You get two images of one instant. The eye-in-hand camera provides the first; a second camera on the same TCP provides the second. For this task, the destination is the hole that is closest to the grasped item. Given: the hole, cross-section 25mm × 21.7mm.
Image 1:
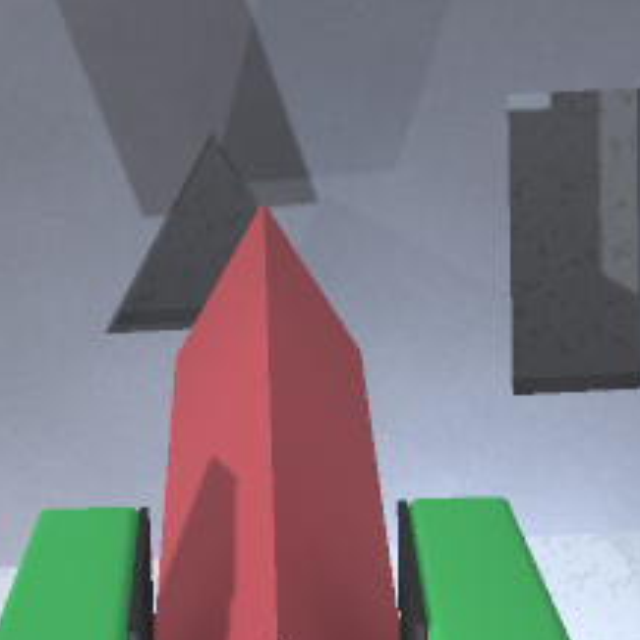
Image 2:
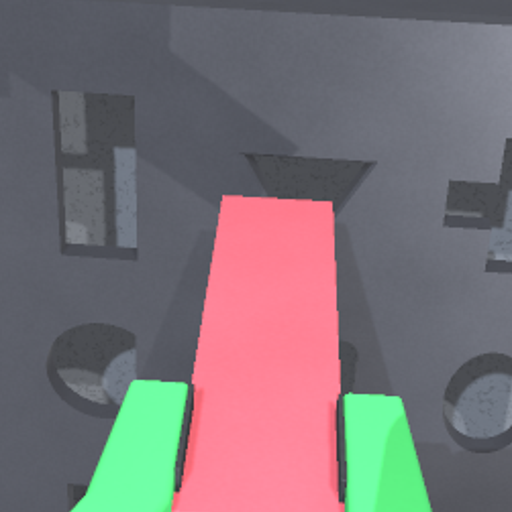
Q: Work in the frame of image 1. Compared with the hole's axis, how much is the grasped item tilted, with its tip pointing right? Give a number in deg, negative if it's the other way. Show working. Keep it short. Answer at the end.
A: Tip at (266, 303)
50 mm back along its center line: (273, 516)
If it were straight, that would be at (300, 492)
The difference has a component of 30.5 px left
At about 11.67 px/mm, that's 30.5 / 11.67 = 2.6 mm
Its rear end leans asin(2.6 / 50) = 3° that way, so its tip points right
So: 3
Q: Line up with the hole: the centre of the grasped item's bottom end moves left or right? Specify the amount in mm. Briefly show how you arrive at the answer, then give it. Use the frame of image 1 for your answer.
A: Tip at (266, 303), hole at (218, 262)
Gap along the axis ≈ 15.4 mm
Pushed straight in, it lands at (259, 261)
Its miss has a component of 40.9 px right
Scale that way ≈ 8.62 px/mm
Offset = 40.9 / 8.62 = 4.7 mm
So: left, 4.7 mm
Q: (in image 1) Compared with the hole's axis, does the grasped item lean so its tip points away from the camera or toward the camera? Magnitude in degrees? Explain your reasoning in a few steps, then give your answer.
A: If it were straight, the grasped item would be seen about 19° from end-on
It's seen about 21° from end-on
Its rear end leans 21 - 19 = 2° away from the camera, so its tip points toward the camera
So: toward, 2°
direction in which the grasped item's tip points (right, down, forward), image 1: [0.01, -0.24, 0.97]
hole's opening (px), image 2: (305, 193)
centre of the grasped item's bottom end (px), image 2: (275, 227)
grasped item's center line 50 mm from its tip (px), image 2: (267, 369)
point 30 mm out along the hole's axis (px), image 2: (296, 267)
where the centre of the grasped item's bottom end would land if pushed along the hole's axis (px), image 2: (281, 191)
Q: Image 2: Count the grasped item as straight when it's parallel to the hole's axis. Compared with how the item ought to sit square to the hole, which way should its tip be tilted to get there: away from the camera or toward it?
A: Toward it
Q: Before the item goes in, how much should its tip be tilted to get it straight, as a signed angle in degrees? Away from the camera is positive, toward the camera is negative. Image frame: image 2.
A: -3°
